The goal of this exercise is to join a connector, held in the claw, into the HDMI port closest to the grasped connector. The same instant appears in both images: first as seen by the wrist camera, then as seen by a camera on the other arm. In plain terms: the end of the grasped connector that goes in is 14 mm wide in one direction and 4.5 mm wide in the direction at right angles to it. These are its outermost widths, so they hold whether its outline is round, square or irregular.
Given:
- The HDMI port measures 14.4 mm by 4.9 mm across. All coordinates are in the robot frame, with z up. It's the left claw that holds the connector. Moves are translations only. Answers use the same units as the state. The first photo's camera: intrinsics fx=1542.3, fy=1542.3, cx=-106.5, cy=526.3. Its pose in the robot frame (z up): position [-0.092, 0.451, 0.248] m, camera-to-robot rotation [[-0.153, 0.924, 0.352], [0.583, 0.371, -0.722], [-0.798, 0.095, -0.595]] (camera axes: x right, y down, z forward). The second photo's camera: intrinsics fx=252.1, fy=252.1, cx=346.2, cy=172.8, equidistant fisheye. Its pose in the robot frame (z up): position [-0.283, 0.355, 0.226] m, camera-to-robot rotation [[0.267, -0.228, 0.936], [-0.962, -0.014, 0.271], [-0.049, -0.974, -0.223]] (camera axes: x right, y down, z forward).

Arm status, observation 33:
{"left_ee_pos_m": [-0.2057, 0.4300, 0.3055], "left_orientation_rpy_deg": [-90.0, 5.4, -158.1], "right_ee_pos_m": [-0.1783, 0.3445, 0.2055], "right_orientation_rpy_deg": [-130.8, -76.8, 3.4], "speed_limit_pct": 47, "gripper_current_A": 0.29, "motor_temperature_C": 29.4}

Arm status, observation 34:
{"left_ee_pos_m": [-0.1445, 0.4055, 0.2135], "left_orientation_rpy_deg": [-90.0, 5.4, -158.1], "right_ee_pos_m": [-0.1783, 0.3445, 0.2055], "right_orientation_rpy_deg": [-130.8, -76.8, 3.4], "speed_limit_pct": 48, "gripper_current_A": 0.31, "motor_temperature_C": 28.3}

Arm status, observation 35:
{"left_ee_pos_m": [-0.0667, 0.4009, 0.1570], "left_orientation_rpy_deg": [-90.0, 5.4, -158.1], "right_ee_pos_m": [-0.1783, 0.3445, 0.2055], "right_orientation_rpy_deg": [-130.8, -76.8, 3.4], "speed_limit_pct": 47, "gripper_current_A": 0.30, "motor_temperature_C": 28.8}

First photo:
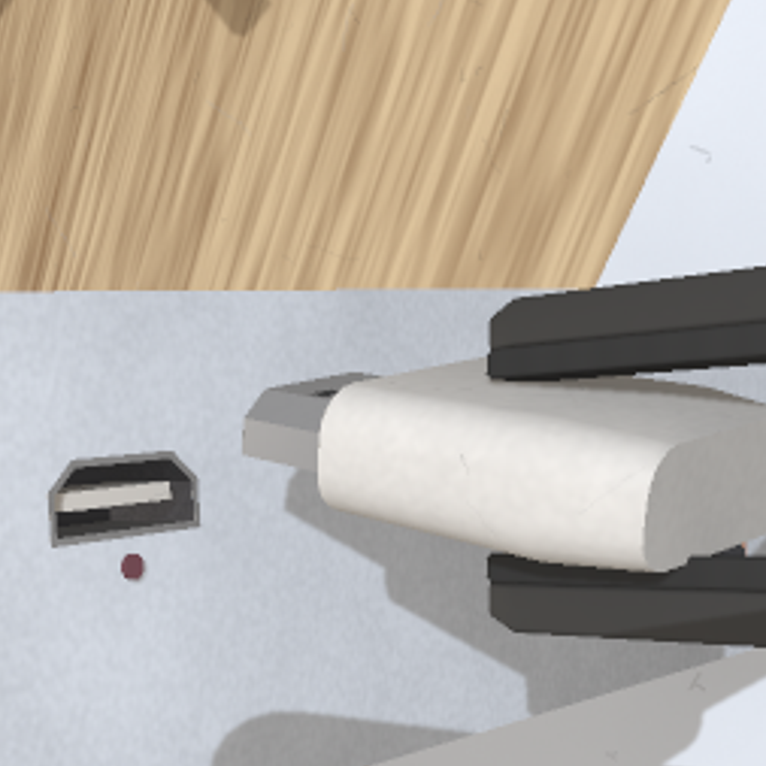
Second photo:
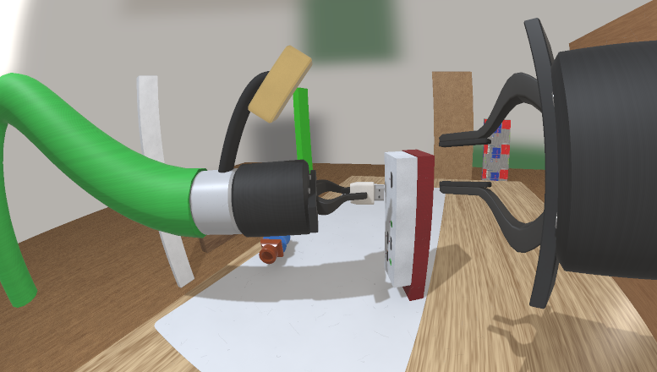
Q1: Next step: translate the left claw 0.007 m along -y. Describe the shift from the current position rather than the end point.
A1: [0.0000, -0.0070, 0.0000]
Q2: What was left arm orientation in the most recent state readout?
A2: [-90.0, 5.4, -158.1]
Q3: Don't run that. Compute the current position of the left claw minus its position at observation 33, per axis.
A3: [0.1390, -0.0291, -0.1485]
